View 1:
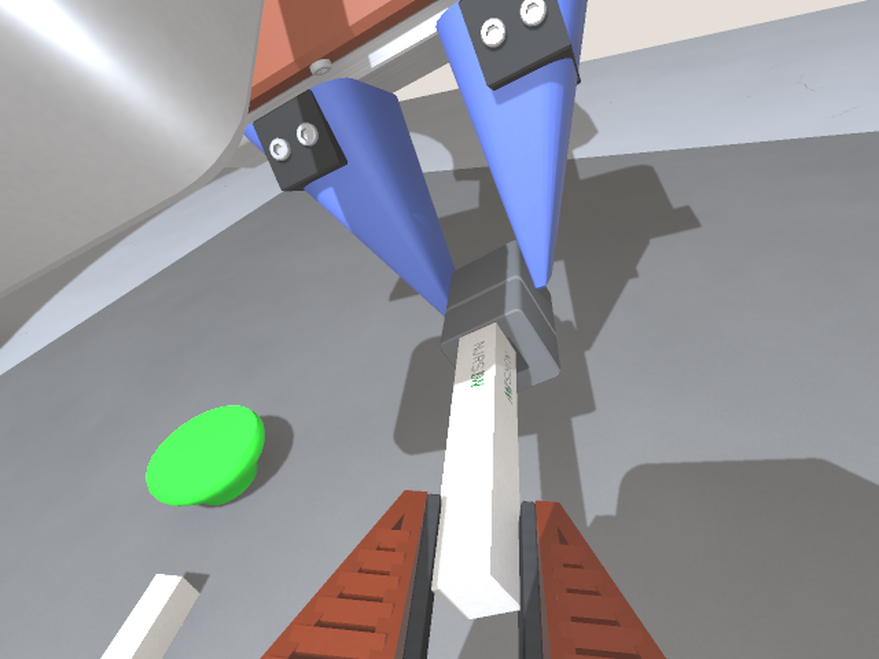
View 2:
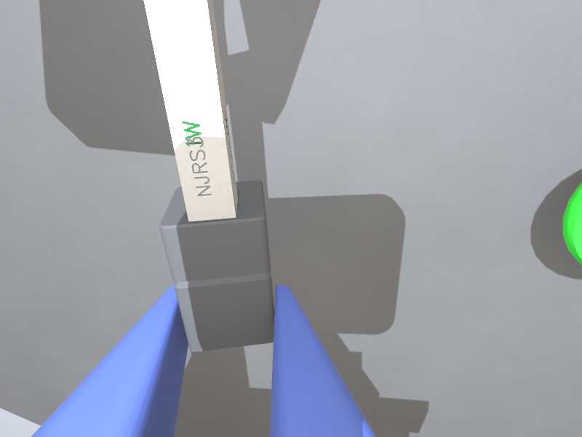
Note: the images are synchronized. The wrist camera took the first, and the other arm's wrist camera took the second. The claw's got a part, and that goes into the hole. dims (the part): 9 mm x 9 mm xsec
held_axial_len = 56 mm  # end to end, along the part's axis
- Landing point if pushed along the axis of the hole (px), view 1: (487, 343)
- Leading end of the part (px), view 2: (214, 210)
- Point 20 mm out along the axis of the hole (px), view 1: (499, 425)
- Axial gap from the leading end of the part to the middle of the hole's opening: 0 mm
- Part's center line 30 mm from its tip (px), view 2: (188, 45)
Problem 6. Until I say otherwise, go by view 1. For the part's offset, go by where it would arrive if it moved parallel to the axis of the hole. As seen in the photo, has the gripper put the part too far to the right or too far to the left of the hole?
It has put it too far to the left.
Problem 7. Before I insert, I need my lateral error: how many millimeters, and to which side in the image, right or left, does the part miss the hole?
3 mm, left
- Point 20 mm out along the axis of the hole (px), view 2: (201, 104)
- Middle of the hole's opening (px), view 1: (500, 360)
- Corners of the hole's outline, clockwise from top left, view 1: (470, 353), (509, 336), (530, 367), (492, 383)
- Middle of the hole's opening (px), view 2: (216, 200)
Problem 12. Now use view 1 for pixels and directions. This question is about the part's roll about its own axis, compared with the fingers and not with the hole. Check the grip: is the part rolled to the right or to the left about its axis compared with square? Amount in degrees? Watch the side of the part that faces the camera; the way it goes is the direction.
Left, 31°
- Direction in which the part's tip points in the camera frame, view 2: [0.05, 0.89, 0.46]
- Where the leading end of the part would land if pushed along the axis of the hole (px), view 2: (215, 211)
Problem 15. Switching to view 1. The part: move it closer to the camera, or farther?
Farther
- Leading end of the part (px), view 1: (487, 344)
